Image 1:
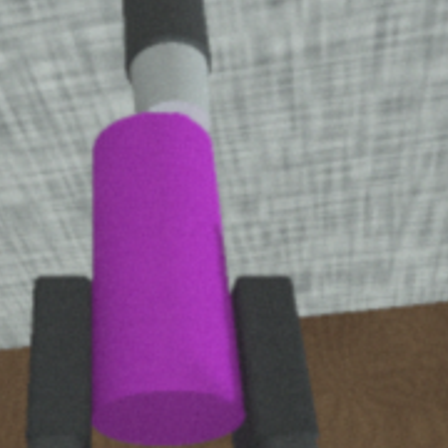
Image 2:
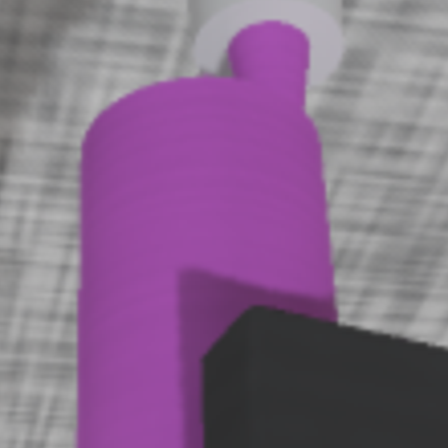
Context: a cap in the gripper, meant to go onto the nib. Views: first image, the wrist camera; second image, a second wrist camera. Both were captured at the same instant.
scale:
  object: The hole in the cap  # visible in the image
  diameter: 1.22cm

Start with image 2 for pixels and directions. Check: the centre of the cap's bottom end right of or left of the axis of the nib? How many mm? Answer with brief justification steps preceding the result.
Leading end at (200, 151), nib at (275, 131)
Gap along the axis ≈ 0.2 mm
Pushed straight on, it lands at (200, 149)
Its miss has a component of 76.0 px left
Scale that way ≈ 15.82 px/mm
Offset = 76.0 / 15.82 = 4.8 mm
Answer: Left, 4.8 mm
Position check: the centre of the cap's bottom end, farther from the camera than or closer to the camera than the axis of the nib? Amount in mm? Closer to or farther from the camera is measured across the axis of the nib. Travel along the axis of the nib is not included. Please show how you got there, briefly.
Image 2: leading end at (200, 151), nib at (275, 131)
Image 1: leading end at (151, 150), nib at (177, 166)
Let g be the gap along the axis, d the offset away from image 2's camera, and s the offset to the right in image 2
s ≈ -4.8 mm
In image 2 it looks 0.9 mm out along the axis: 0.77 g + 0.63 d + 0.02 s = 0.9
In image 1 it looks -3.0 mm across the axis (right is positive): -0.94 d + 0.35 s = -3.0
Solving: g = 0.1 mm, d = 1.4 mm
Answer: Farther, 1.4 mm
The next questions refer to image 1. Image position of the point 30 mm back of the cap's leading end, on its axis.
(165, 375)
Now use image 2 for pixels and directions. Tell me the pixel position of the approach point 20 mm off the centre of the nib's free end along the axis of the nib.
(297, 409)
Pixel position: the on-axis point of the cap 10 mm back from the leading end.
(206, 282)
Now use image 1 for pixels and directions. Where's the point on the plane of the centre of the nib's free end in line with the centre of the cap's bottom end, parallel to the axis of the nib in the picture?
(151, 148)
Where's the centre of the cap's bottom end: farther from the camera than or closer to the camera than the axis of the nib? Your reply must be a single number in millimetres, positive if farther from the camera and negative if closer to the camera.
-4.0
